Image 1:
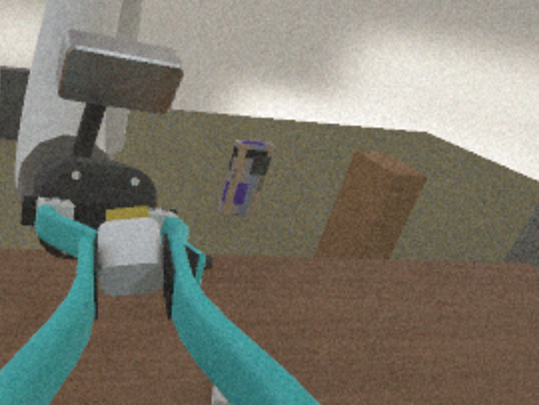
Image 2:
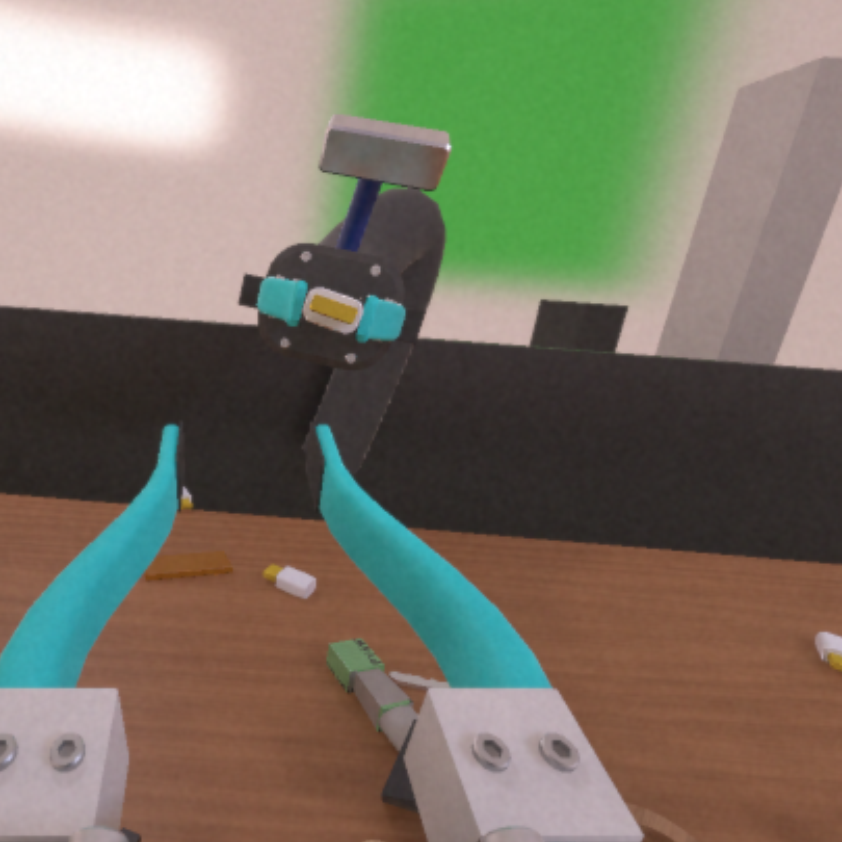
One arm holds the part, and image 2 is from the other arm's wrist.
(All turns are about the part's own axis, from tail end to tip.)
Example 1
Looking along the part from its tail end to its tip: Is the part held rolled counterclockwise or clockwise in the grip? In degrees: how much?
Counterclockwise, 7°
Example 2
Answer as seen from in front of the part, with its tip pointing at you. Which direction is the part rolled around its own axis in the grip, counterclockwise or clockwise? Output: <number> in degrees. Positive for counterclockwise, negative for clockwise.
-7
